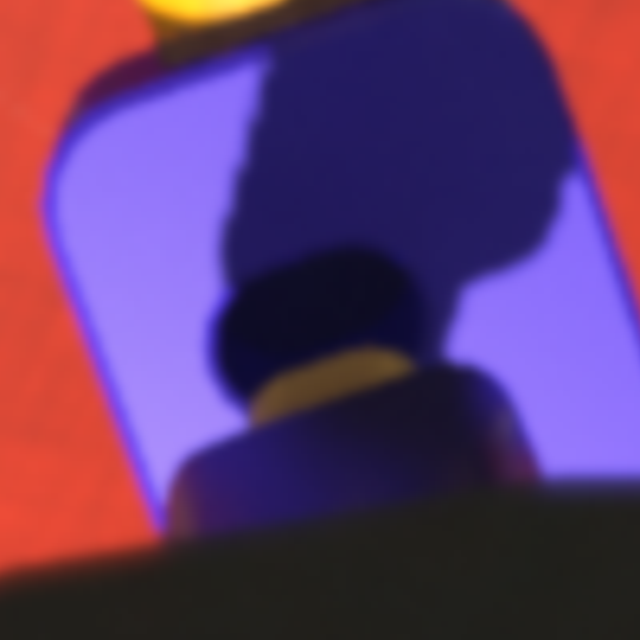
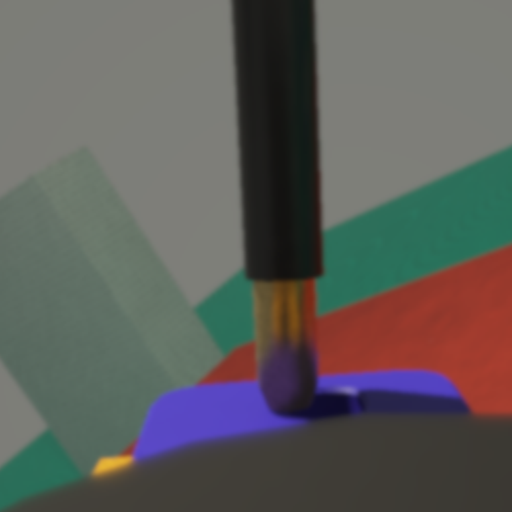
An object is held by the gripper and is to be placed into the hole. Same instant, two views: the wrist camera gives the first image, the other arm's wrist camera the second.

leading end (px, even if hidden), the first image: (337, 412)
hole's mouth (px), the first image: (320, 334)
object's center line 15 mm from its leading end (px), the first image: (347, 478)
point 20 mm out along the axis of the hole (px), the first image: (334, 424)
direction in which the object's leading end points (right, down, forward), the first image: [-0.11, -0.13, 0.99]
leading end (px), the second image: (288, 401)
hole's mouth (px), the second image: (327, 401)
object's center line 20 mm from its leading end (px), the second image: (281, 228)
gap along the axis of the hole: 0 mm
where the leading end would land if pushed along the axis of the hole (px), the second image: (289, 403)
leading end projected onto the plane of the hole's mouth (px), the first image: (337, 411)
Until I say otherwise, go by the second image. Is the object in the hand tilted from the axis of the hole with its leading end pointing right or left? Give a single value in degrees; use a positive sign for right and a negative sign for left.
-2
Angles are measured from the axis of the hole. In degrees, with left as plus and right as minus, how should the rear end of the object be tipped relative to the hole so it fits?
+2°
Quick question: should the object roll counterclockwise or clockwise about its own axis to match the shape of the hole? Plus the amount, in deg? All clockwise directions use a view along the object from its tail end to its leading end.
0°
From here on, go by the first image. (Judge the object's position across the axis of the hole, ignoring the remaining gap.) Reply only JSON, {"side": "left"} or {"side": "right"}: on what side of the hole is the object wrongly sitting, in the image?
{"side": "right"}
